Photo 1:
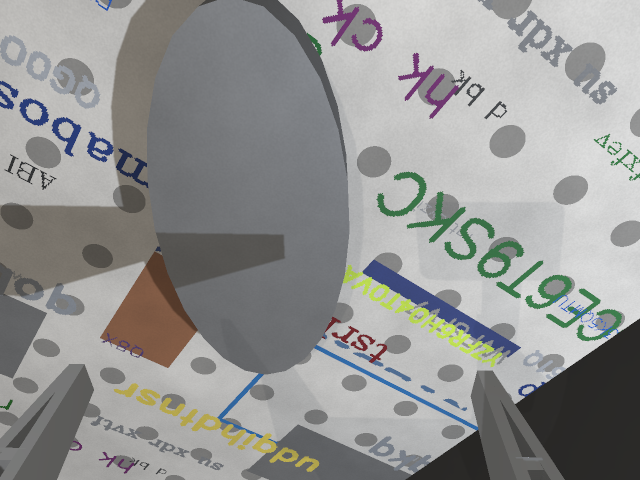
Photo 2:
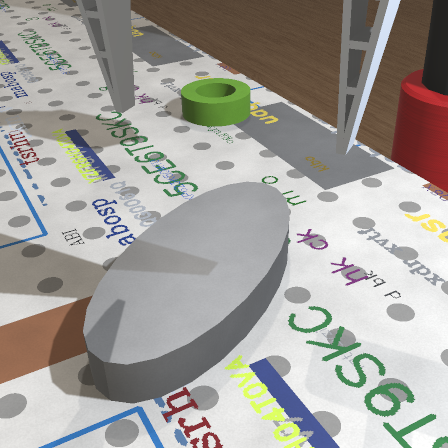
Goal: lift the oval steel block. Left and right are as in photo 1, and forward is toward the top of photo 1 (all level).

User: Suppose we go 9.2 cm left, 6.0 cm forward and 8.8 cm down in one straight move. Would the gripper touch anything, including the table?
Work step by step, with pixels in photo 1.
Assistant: Path of the gripper's tip: (280, 380) to (17, 43)
Height above the table: 9.1 cm to 0.3 cm
After 11.0 cm, a finger hits the oval steel block at (213, 86).
Answer: Yes.
